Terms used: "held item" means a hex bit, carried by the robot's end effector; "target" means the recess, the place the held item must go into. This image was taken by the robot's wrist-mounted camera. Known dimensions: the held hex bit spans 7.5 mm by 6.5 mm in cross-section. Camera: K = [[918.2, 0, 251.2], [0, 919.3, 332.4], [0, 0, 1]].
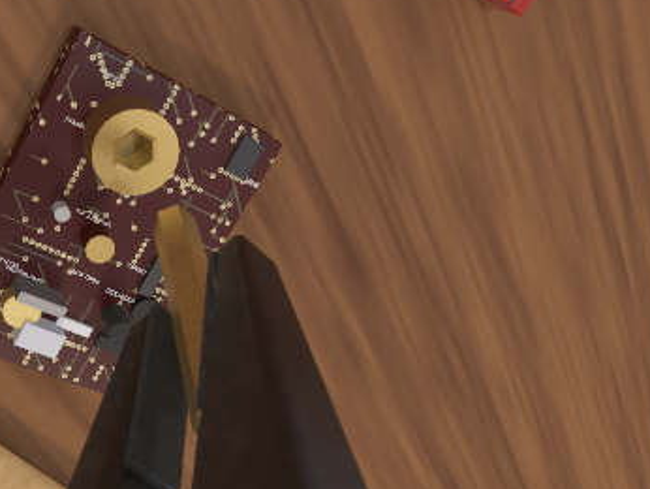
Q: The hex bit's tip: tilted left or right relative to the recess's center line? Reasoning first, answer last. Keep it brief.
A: Tip at (174, 223)
30 mm back along its center line: (193, 302)
If it were straight, that would be at (227, 301)
The difference has a component of 32.9 px left
At about 6.69 px/mm, that's 32.9 / 6.69 = 4.9 mm
Its tail end leans asin(4.9 / 30) = 9° that way, so its tip points right
So: Right
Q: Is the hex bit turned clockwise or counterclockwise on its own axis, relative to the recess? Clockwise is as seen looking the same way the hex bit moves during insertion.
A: Clockwise
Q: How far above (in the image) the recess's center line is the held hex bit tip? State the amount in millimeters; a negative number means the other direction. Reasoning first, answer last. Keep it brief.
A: Tip at (174, 223), recess at (136, 153)
Gap along the axis ≈ 23.1 mm
Pushed straight in, it lands at (143, 178)
Its miss has a component of 25.7 px down in the image
Scale that way ≈ 5.01 px/mm
Offset = 25.7 / 5.01 = 5.1 mm
So: -5.1
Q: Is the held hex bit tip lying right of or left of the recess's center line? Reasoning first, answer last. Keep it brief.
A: Tip at (174, 223), recess at (136, 153)
Gap along the axis ≈ 23.1 mm
Pushed straight in, it lands at (143, 178)
Its miss has a component of 5.5 px right
Scale that way ≈ 5.15 px/mm
Offset = 5.5 / 5.15 = 1.1 mm
So: Right
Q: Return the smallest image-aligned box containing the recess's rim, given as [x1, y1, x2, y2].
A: [117, 133, 154, 172]
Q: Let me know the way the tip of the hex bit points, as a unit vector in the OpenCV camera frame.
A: [-0.17, -0.48, 0.86]
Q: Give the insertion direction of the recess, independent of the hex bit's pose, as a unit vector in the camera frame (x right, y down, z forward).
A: [-0.33, -0.48, 0.82]
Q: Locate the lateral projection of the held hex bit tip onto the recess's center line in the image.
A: (166, 196)
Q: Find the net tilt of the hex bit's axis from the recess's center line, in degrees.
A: 9°
